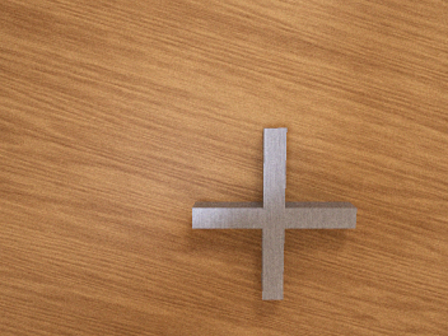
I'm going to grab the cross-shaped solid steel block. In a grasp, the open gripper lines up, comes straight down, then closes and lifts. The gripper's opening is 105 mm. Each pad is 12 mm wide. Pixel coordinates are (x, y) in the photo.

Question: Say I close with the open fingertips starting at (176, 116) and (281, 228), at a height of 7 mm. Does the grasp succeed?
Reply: No
